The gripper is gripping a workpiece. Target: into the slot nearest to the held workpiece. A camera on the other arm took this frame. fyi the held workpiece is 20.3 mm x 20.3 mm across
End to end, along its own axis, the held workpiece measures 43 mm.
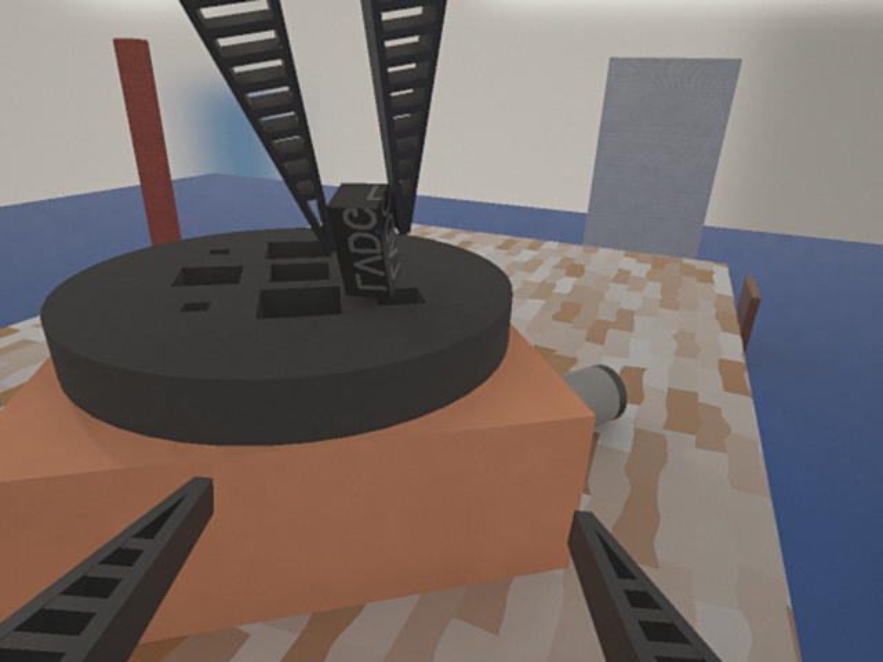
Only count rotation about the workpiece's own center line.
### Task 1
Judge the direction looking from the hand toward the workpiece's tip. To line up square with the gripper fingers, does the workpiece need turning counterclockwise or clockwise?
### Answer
Counterclockwise
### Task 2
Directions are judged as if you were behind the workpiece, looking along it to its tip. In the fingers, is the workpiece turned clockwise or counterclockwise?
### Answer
Clockwise
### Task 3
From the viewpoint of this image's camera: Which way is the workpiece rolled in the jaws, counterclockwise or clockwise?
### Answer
Clockwise
